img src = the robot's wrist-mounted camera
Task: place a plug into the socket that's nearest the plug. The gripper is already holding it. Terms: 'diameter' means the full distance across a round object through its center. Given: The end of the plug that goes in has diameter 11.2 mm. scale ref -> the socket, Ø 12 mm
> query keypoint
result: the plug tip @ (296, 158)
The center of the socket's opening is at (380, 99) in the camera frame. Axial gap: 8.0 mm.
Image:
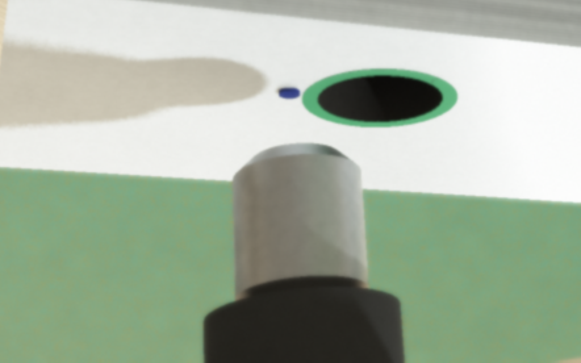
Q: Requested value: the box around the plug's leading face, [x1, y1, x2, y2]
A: [251, 142, 340, 173]
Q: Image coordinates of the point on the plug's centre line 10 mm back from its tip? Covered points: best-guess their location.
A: (301, 267)
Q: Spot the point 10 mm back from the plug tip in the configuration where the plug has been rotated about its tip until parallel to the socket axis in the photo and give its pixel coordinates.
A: (293, 268)
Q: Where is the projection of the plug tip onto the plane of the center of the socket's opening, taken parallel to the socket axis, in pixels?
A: (298, 76)
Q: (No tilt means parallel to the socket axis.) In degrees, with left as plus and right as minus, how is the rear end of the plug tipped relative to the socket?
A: -4°
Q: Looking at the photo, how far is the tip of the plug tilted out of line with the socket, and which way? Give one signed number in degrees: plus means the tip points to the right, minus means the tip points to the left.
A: -4°
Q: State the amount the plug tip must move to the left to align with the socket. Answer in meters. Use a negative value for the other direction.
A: -0.0076
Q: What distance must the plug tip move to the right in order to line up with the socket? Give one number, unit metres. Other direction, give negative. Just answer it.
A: 0.0076
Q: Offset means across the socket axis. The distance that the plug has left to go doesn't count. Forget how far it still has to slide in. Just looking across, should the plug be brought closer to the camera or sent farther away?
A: farther away
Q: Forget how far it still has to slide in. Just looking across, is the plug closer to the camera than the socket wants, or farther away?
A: closer
